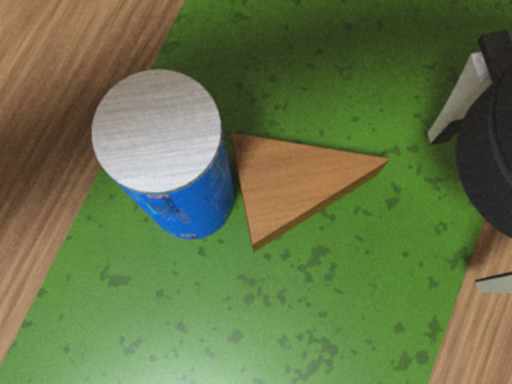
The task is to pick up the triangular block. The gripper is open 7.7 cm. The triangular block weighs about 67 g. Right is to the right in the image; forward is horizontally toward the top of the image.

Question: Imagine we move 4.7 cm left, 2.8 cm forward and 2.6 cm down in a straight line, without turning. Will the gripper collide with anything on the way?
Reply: No
